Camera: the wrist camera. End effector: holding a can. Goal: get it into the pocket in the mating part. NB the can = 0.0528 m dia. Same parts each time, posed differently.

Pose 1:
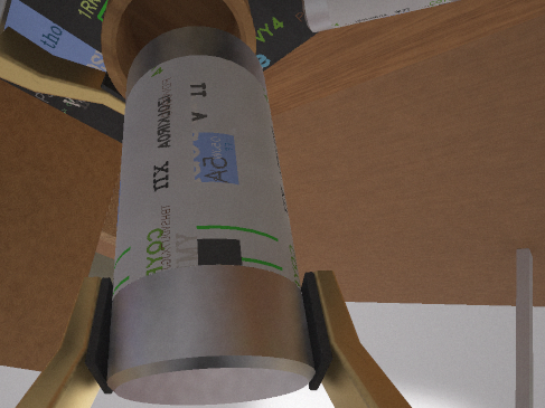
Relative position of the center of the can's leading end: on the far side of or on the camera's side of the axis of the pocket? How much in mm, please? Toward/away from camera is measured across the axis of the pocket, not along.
Camera's side, 0.3 mm

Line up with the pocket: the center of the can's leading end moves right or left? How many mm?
Left, 6.4 mm

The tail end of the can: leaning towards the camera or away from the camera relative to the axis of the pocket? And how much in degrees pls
Away, 8°
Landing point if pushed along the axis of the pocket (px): [194, 55]

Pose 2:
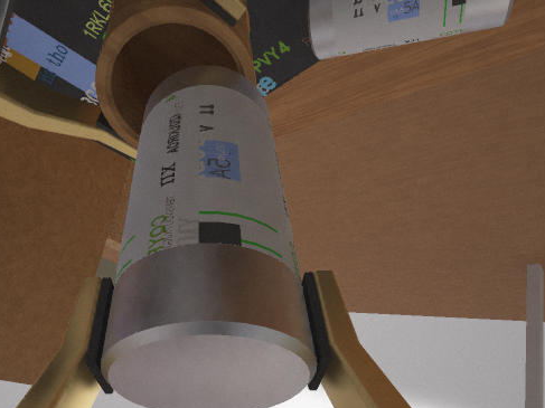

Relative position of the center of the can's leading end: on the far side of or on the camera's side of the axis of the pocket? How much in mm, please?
Far side, 9.4 mm

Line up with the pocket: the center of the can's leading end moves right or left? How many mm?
Left, 12.7 mm

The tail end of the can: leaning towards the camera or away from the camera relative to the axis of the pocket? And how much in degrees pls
Towards, 2°
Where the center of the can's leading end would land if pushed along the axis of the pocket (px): [206, 117]

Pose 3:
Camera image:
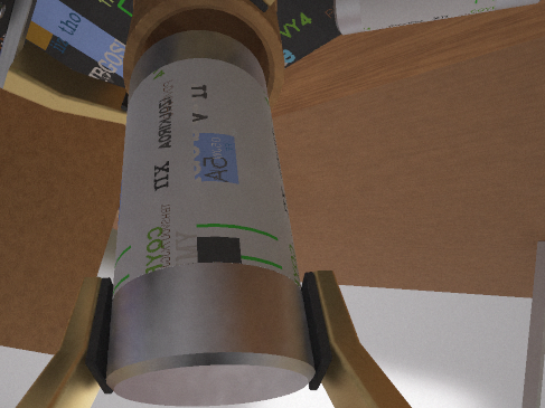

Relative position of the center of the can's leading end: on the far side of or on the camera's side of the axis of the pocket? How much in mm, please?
Camera's side, 1.9 mm

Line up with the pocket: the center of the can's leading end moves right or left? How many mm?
Right, 2.3 mm

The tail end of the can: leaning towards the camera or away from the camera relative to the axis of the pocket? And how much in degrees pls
Away, 3°
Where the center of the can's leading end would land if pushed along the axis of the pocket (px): [198, 77]

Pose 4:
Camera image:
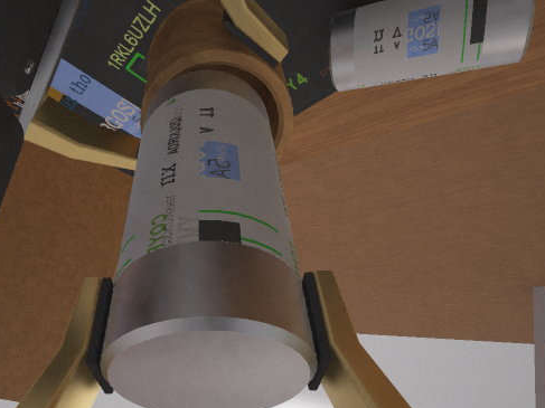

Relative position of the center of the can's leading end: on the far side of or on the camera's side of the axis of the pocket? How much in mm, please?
Camera's side, 1.3 mm

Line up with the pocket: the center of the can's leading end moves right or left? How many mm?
Right, 4.3 mm

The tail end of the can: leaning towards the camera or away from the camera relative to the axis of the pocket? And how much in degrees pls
Towards, 1°
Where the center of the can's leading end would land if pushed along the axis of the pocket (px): [206, 128]

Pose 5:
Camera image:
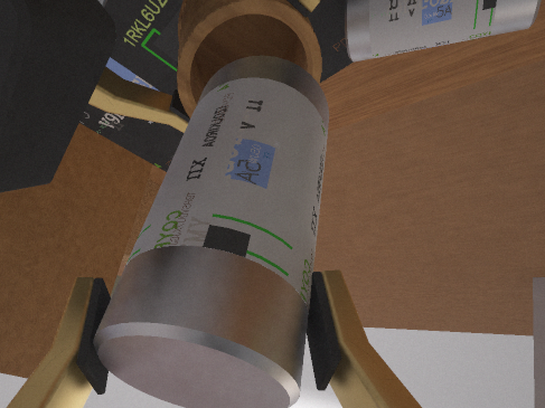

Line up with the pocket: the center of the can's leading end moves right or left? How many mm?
Left, 3.2 mm
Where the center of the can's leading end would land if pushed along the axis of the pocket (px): [255, 81]

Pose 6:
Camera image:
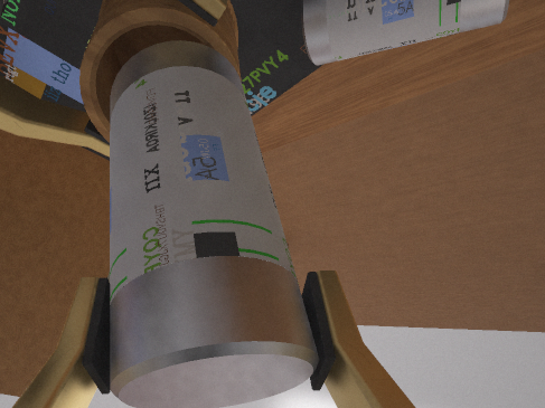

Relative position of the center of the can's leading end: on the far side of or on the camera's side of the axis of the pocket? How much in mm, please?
Camera's side, 2.0 mm

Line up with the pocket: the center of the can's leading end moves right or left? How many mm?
Left, 6.6 mm

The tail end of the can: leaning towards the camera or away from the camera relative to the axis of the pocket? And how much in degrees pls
Away, 6°
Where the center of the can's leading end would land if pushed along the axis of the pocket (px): [178, 96]

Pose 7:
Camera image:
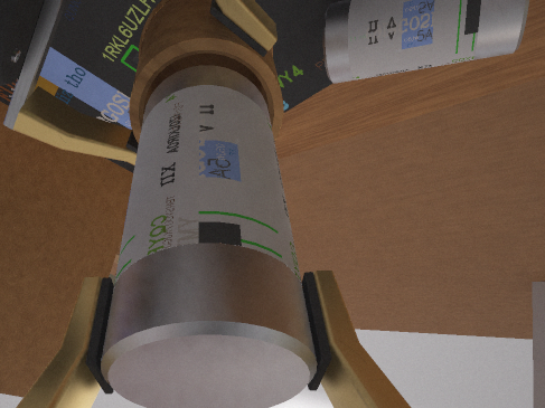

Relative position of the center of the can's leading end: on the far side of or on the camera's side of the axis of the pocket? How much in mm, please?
0.0 mm

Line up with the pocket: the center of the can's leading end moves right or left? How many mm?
0.0 mm

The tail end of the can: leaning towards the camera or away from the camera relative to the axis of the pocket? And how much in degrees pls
0°
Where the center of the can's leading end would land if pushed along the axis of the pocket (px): [206, 120]

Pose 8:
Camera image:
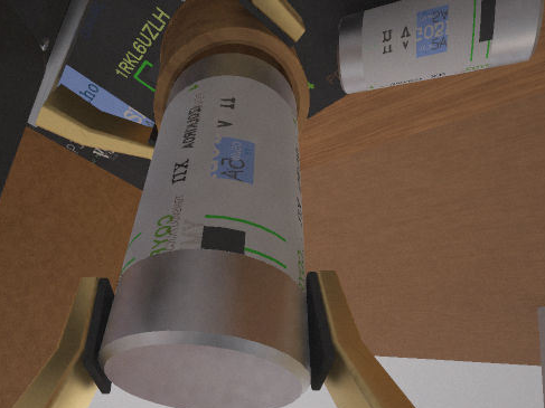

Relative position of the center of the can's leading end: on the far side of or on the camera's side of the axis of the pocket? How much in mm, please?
Camera's side, 2.6 mm

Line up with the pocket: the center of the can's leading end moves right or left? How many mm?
Right, 0.1 mm

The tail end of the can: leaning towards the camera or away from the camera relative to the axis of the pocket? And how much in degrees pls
Away, 6°
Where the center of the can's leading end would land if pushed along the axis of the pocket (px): [230, 108]
